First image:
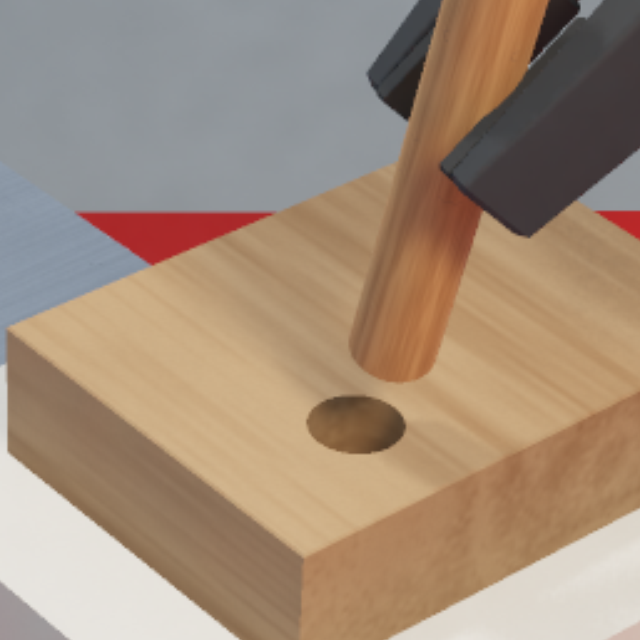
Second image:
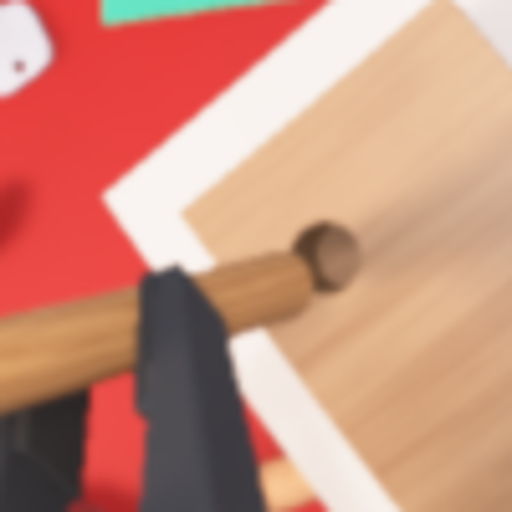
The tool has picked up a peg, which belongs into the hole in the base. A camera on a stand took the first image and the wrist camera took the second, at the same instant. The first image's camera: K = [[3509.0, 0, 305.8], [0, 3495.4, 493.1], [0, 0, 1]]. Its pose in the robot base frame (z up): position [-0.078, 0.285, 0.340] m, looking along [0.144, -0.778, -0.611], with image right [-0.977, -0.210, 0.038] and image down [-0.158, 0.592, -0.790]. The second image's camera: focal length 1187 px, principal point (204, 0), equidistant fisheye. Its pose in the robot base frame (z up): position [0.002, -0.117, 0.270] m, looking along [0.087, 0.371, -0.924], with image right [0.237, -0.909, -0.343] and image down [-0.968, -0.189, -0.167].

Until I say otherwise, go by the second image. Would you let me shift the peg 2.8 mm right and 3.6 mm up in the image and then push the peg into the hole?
Not yet. Swing the peg's rear end 17° right and 6° up in the image, pivoting on its tip. Then make that move, and push it straight in.
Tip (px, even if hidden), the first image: (390, 354)
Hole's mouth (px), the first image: (356, 424)
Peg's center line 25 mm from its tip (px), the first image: (428, 227)
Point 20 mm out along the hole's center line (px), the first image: (363, 295)
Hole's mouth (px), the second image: (325, 258)
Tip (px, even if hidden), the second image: (288, 283)
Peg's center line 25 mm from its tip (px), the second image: (193, 311)
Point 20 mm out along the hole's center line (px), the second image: (293, 263)
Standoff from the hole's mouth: 13.0 mm
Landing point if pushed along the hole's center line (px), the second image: (309, 278)
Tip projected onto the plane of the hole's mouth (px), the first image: (385, 437)
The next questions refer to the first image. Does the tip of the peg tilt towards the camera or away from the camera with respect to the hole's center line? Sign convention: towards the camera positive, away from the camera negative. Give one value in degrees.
-16
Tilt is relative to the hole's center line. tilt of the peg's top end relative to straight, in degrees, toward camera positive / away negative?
+16°
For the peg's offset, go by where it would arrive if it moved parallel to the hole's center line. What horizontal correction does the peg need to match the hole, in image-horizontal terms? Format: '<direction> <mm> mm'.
left 3.8 mm
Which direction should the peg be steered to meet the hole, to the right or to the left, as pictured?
It should be steered to the left.
